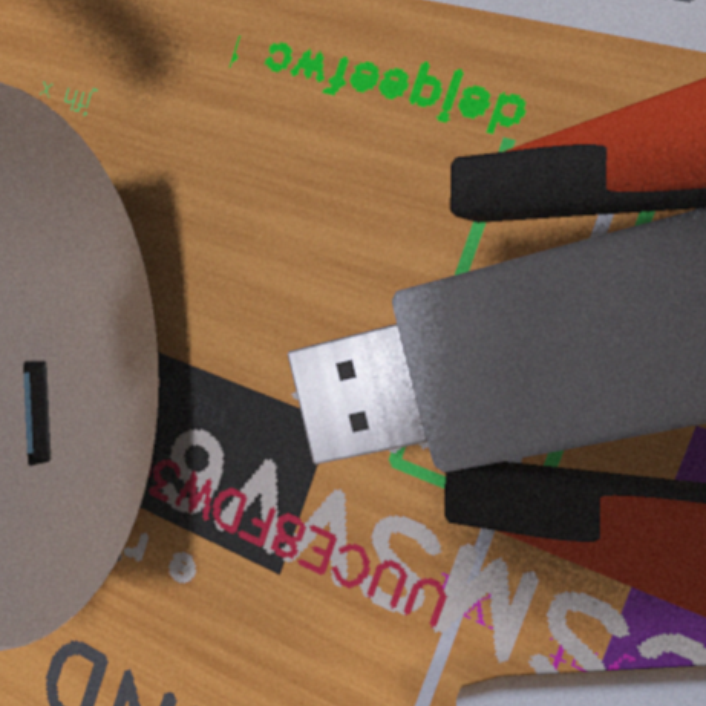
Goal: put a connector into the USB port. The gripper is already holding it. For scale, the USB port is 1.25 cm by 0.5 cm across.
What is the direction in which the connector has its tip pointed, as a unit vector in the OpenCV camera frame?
[-0.89, 0.25, 0.38]
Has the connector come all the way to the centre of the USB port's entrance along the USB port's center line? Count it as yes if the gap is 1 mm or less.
No
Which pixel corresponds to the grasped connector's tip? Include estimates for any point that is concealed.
[305, 406]
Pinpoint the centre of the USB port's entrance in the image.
[37, 412]
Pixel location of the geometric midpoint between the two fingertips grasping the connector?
[460, 340]
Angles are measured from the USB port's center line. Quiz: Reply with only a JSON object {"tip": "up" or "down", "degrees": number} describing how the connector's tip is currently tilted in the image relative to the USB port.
{"tip": "down", "degrees": 11}
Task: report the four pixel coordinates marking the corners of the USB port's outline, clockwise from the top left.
[22, 361], [46, 360], [51, 461], [27, 467]
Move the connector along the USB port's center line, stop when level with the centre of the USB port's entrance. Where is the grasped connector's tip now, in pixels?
[37, 414]
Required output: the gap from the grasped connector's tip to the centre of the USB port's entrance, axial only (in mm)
34
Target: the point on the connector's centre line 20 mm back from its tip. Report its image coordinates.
[499, 362]
